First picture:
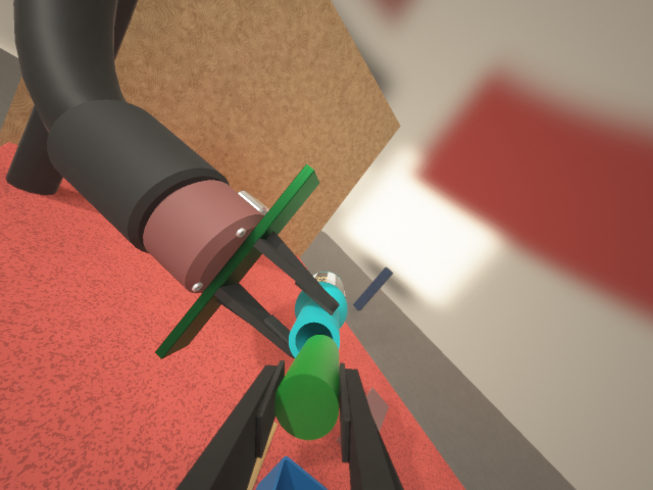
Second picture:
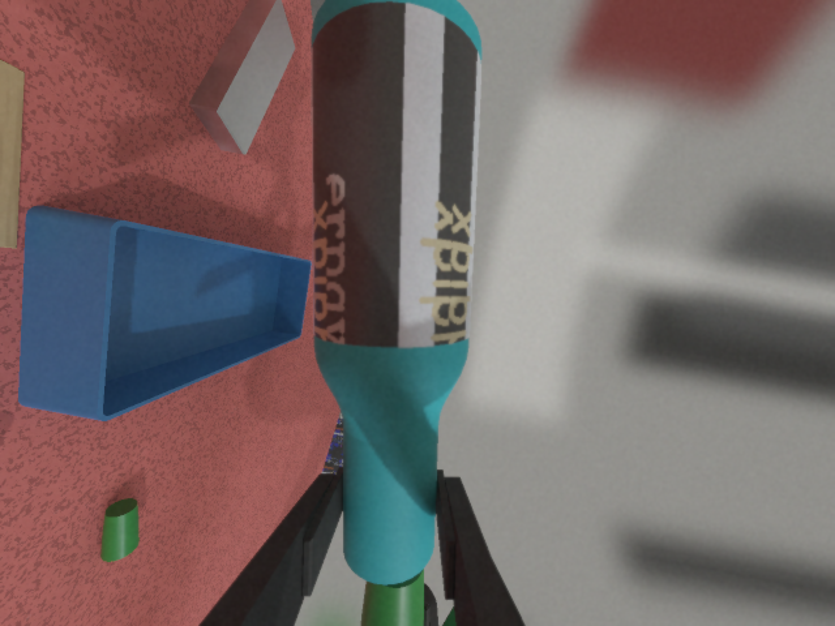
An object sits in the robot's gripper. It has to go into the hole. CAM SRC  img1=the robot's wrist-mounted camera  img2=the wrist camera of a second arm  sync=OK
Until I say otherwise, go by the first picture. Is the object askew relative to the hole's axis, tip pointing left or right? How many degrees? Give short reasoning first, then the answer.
Tip at (320, 353)
30 mm back along its center line: (307, 401)
If it were straight, that would be at (314, 401)
The difference has a component of 6.9 px left
At about 3.39 px/mm, that's 6.9 / 3.39 = 2.0 mm
Its tail end leans asin(2.0 / 30) = 4° that way, so its tip points right
So: Right, 4 degrees
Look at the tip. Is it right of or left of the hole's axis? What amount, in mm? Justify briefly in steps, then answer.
Tip at (320, 353), hole at (314, 341)
Gap along the axis ≈ 10.0 mm
Pushed straight in, it lands at (322, 342)
Its miss has a component of 8.0 px right
Scale that way ≈ 2.12 px/mm
Offset = 8.0 / 2.12 = 3.8 mm
So: Right, 3.8 mm
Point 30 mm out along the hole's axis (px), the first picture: (306, 379)
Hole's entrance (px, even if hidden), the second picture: (389, 538)
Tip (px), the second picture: (396, 560)
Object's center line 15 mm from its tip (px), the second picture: (393, 611)
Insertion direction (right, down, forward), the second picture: [0.03, -0.99, -0.10]
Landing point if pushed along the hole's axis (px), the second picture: (397, 528)
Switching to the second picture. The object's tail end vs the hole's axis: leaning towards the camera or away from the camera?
Towards
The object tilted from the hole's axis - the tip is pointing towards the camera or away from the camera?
Away
